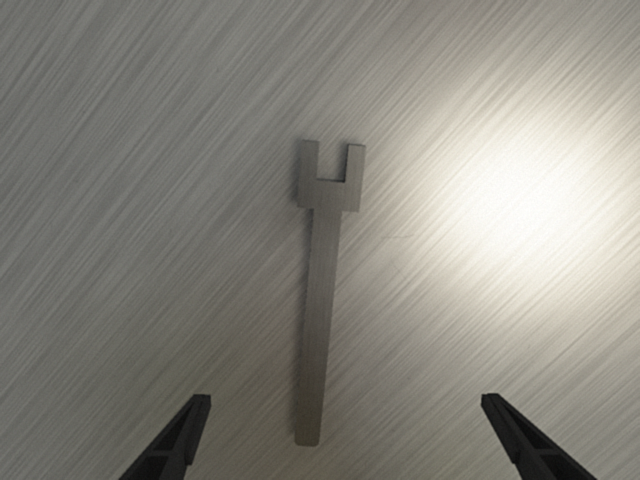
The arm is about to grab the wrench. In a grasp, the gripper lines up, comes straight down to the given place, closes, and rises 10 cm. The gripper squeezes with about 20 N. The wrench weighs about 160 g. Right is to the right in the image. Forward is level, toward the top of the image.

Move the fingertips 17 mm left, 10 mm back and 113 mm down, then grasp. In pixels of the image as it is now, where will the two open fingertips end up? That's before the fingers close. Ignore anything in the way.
[221, 292] and [378, 292]

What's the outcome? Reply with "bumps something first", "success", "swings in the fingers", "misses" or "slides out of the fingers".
success

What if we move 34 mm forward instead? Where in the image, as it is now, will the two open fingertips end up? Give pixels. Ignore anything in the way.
[204, 291] and [490, 291]

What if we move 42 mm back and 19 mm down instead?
[228, 474] and [453, 473]

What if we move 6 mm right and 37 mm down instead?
[247, 342] and [466, 342]

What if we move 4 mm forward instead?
[210, 388] and [481, 388]

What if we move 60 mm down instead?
[239, 316] and [434, 316]

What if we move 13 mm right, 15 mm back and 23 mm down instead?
[264, 400] and [495, 400]
